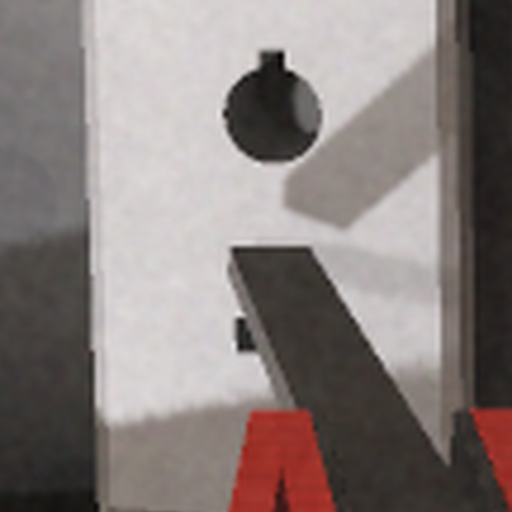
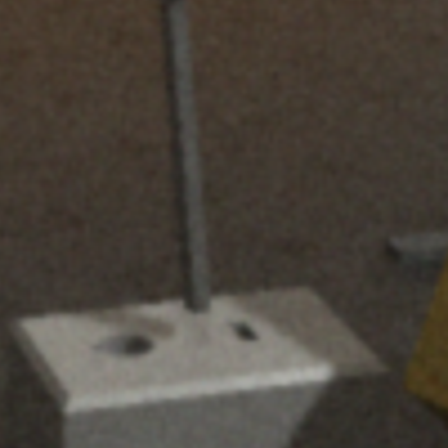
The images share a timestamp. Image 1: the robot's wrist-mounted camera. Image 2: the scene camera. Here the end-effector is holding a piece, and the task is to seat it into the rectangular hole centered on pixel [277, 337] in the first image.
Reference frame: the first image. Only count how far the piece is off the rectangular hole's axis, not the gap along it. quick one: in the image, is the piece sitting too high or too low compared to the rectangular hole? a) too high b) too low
a

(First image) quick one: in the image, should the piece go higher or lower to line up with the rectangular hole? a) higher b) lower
b

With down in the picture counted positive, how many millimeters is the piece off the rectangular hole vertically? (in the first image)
-8.2 mm

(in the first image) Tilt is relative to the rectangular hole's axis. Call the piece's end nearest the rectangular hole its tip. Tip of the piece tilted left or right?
Left

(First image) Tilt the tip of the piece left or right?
Right

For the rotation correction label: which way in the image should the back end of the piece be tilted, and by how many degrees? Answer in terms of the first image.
Left, 16°
